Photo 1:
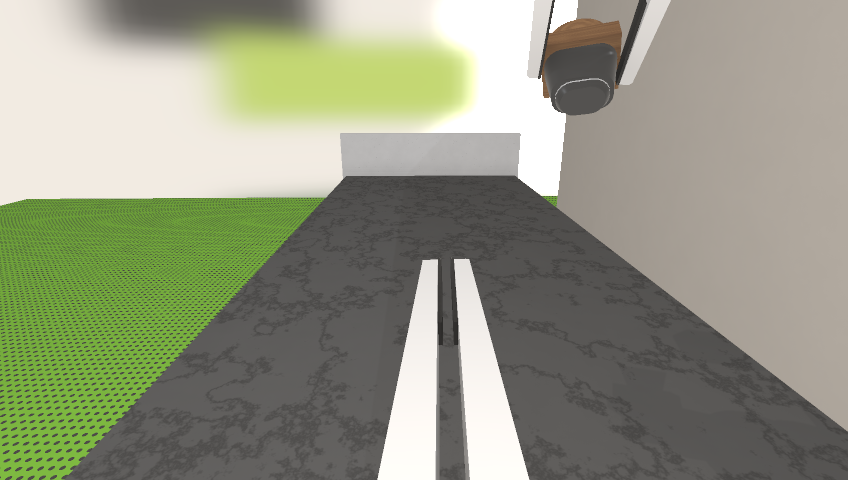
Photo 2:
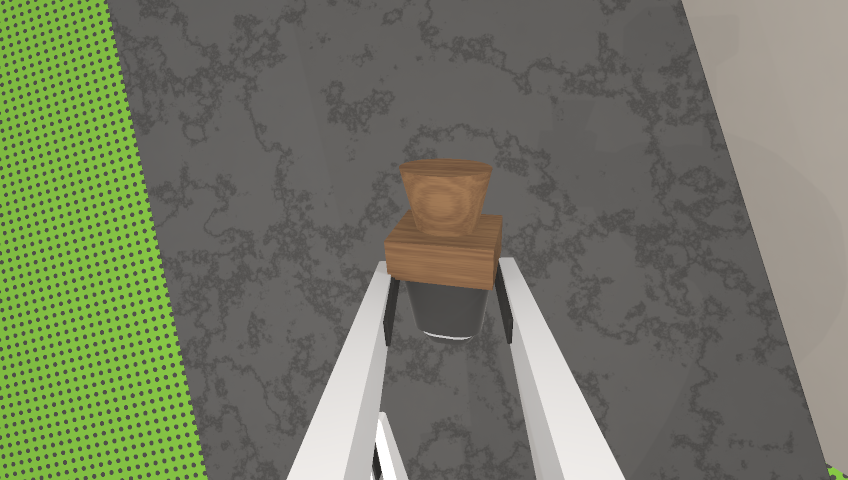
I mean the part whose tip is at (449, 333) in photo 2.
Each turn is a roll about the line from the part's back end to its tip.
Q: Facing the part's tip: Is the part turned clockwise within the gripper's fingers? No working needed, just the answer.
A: no

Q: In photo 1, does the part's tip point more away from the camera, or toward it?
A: toward

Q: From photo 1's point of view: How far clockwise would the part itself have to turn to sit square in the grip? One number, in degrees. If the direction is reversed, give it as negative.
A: +13.7
